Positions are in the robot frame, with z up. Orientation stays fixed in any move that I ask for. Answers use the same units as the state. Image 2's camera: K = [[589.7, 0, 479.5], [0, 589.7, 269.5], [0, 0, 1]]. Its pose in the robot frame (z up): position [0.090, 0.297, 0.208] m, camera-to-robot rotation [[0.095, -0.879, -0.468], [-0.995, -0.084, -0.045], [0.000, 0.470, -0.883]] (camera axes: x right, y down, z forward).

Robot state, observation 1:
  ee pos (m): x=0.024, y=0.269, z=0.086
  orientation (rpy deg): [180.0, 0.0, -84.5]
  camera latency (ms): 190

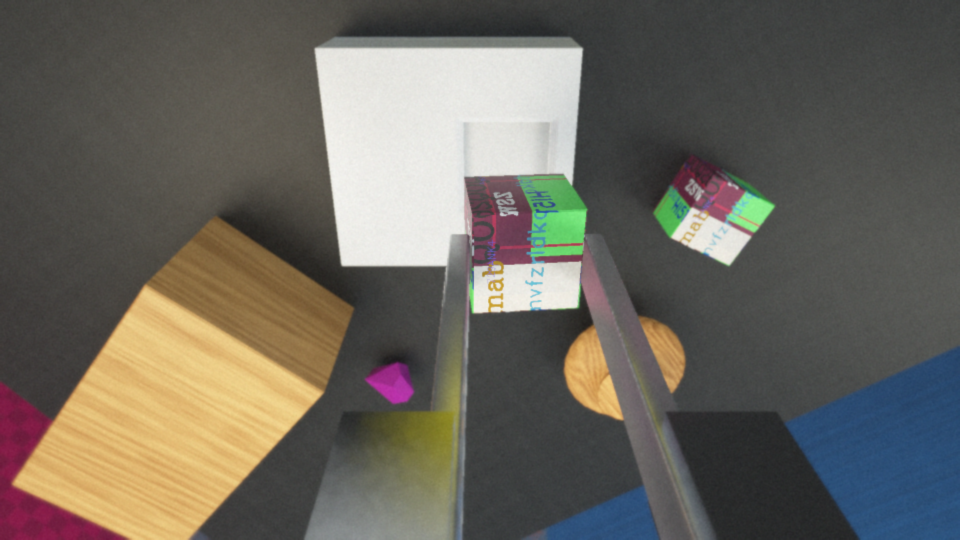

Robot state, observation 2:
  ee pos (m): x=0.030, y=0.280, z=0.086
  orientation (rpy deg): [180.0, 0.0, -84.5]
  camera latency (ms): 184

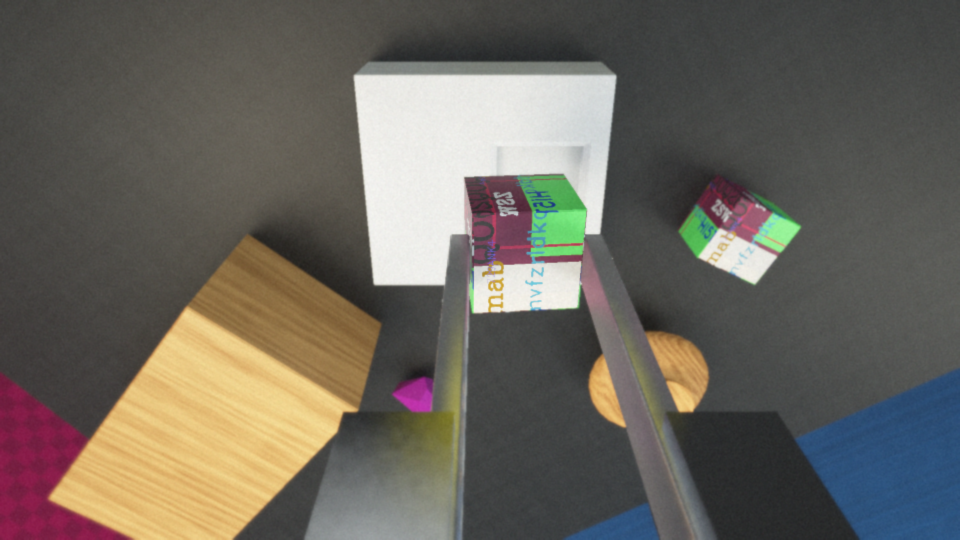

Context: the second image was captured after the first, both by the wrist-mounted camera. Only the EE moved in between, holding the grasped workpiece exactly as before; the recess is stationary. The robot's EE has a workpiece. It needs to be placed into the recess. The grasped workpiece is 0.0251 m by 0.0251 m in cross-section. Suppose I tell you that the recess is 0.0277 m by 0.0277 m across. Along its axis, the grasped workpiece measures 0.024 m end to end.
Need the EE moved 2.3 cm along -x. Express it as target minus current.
x=-0.023, y=0.000, z=0.000

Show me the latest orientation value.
[180.0, 0.0, -84.5]

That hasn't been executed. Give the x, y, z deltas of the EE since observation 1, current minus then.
x=0.006, y=0.011, z=0.000
